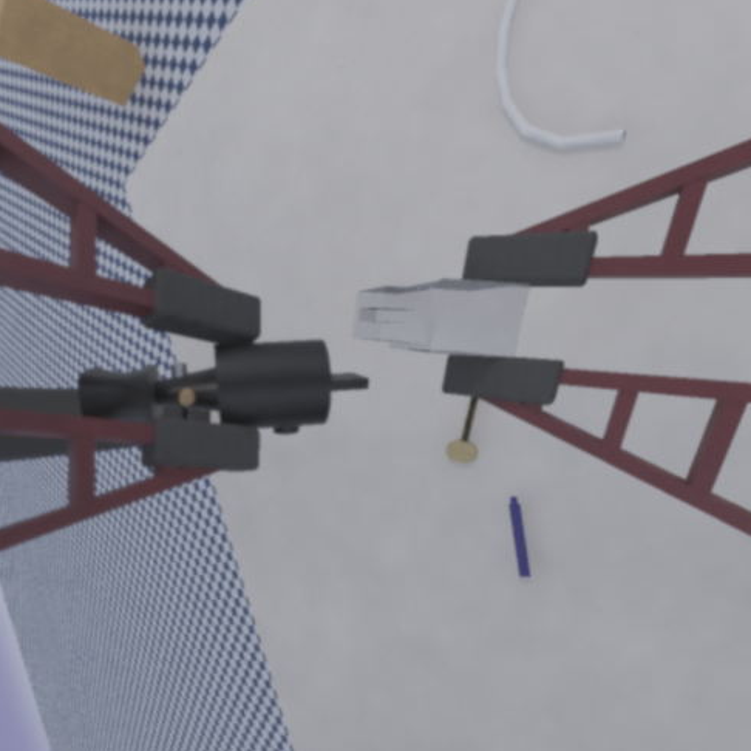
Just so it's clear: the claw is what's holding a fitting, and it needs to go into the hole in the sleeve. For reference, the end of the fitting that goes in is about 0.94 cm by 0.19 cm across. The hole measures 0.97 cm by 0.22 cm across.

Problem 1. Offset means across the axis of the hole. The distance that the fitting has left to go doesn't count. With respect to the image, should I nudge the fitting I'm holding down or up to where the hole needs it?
up

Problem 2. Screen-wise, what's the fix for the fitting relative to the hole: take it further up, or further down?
Take it further up on the screen.

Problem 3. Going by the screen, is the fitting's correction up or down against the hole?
The correction is up on the screen.

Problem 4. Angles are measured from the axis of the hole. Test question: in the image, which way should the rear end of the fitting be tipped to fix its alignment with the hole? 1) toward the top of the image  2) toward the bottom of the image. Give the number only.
1

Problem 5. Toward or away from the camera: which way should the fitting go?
Away from the camera

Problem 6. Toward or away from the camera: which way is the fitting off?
Toward the camera
